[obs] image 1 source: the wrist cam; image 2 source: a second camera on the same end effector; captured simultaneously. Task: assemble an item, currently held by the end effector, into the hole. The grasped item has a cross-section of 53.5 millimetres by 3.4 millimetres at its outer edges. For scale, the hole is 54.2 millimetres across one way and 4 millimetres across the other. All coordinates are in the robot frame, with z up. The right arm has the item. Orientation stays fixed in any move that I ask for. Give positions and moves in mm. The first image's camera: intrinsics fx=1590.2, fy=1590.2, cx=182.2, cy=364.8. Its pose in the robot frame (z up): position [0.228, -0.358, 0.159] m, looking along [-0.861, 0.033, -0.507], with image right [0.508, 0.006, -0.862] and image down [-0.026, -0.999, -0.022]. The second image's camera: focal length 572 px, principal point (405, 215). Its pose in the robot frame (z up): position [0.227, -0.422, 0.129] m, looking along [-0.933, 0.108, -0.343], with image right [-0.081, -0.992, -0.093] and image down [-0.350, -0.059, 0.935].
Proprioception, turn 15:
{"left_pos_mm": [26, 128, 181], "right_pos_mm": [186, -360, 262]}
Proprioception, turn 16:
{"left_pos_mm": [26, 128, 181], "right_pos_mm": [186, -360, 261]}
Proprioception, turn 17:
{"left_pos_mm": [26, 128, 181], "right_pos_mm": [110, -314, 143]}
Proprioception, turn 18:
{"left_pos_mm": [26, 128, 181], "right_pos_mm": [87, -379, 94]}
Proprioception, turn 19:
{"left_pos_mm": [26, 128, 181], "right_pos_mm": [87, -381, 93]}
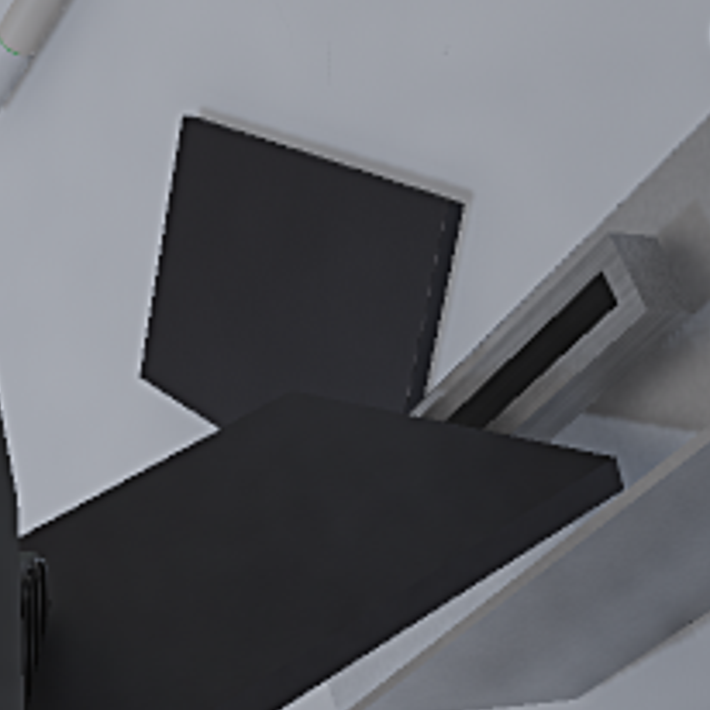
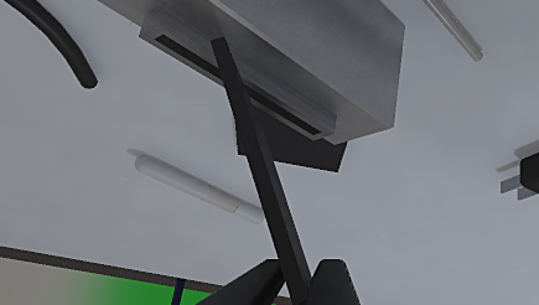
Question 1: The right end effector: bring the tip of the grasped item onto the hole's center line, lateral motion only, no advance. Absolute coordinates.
[86, -381, 93]

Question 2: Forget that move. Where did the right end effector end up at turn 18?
[87, -379, 94]
